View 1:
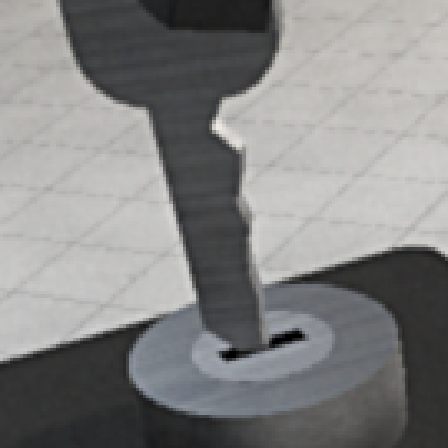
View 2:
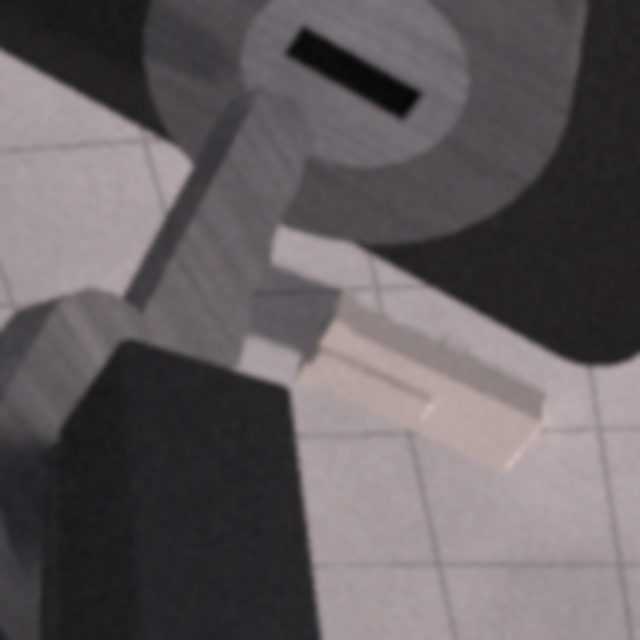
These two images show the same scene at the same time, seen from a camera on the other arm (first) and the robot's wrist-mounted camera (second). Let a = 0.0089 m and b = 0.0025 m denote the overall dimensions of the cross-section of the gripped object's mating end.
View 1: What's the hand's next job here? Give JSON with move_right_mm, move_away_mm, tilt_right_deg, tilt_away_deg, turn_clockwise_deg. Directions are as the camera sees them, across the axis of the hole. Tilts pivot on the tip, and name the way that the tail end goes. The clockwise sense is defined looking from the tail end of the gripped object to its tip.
{"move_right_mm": 0.7, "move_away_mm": 4.4, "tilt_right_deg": 5, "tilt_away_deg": 2, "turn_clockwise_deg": -31}
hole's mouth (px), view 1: (262, 345)
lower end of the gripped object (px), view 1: (255, 344)
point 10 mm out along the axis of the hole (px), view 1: (249, 258)
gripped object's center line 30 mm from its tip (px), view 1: (187, 74)
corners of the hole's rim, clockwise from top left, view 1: (217, 352), (298, 328), (308, 339), (225, 363)
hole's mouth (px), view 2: (353, 73)
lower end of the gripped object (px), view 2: (291, 123)
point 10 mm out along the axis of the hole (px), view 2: (327, 163)
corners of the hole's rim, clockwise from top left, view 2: (303, 24), (424, 92), (403, 121), (283, 54)
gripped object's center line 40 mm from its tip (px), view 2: (89, 530)
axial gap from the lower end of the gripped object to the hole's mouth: 2.6 mm
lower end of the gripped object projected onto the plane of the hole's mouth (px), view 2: (298, 101)
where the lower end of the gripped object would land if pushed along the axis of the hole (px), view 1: (258, 367)
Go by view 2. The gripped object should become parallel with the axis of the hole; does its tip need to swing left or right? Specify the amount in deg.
left, 5°
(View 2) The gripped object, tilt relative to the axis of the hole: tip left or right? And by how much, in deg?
right, 5°
